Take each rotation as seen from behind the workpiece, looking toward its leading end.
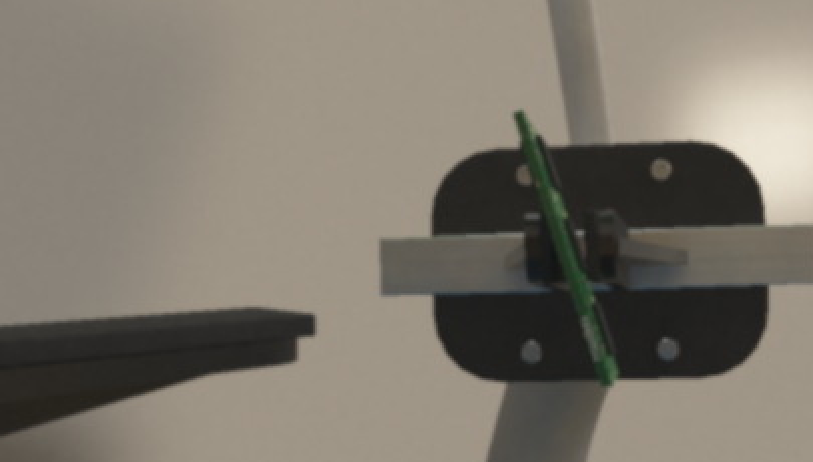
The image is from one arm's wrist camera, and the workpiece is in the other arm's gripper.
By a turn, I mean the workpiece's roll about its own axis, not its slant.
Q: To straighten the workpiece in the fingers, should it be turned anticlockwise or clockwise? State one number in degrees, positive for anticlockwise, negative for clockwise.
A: +16
